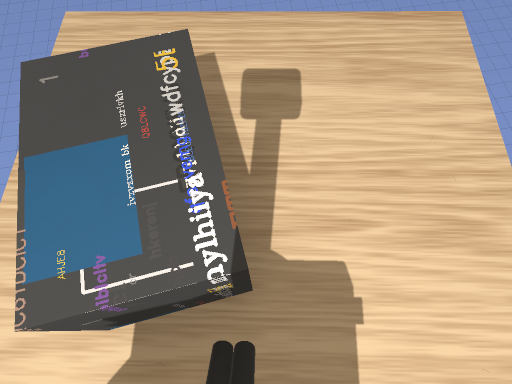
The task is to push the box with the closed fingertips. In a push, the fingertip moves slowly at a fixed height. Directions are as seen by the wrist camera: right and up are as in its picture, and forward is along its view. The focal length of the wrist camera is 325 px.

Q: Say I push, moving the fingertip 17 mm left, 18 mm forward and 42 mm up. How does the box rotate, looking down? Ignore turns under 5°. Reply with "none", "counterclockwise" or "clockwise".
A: counterclockwise

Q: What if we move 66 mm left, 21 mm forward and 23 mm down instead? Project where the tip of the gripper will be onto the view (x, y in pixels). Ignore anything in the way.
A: [86, 381]

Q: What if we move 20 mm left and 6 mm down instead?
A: [181, 368]
